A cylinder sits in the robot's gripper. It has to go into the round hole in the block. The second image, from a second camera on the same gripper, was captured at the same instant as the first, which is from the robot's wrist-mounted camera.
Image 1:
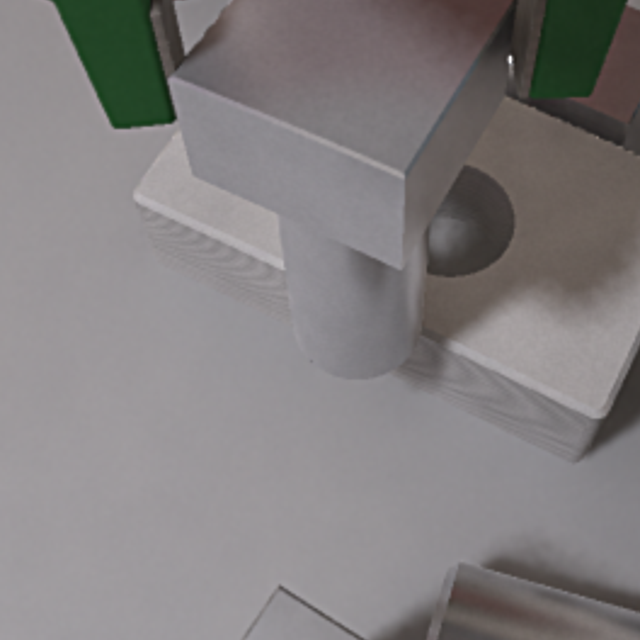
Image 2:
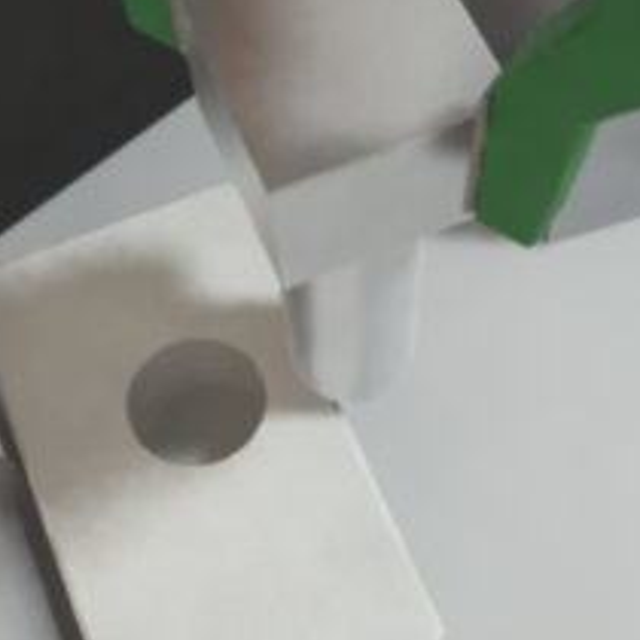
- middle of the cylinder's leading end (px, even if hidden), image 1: (357, 324)
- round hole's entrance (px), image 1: (447, 217)
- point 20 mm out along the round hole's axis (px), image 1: (453, 167)
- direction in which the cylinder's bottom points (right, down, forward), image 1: [0.00, 0.35, 0.94]
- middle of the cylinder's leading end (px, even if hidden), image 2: (351, 349)
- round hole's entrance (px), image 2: (196, 400)
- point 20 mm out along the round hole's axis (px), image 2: (181, 360)
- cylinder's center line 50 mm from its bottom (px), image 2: (348, 220)
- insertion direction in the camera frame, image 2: [0.00, 0.35, 0.94]
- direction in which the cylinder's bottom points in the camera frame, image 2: [0.00, 0.35, 0.94]
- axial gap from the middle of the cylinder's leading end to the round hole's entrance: 0.004 m
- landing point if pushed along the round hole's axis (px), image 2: (352, 358)
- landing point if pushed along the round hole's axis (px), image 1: (358, 333)

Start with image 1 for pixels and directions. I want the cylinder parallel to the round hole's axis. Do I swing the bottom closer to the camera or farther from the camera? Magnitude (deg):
0°

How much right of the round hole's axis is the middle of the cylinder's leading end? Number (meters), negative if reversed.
-0.018

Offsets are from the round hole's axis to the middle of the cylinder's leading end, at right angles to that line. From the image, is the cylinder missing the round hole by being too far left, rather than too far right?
Yes

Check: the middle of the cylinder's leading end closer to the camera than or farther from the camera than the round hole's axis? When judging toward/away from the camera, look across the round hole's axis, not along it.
closer

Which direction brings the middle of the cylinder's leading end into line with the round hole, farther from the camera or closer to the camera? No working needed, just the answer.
farther

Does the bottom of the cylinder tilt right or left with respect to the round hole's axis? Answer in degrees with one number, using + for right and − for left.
0
